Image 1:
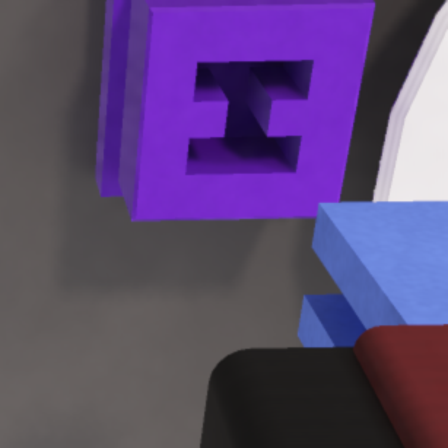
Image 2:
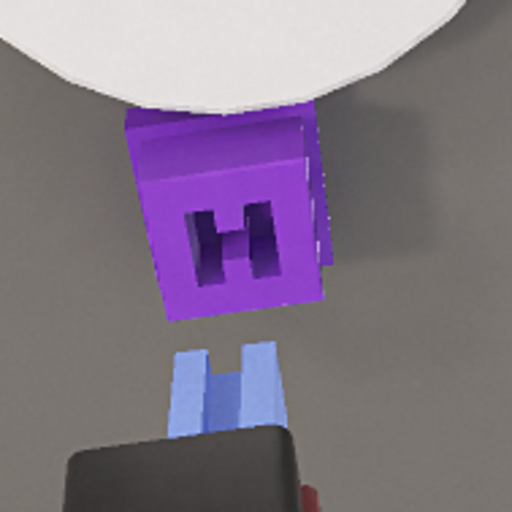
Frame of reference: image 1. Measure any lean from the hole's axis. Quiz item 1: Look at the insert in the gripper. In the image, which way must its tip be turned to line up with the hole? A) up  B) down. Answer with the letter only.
A
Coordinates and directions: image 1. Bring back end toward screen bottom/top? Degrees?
Toward screen bottom, 2°
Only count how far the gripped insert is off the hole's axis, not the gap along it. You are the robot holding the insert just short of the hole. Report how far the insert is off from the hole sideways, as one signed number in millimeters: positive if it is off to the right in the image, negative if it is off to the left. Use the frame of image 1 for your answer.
+3.3 mm
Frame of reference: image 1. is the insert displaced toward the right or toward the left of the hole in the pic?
toward the right
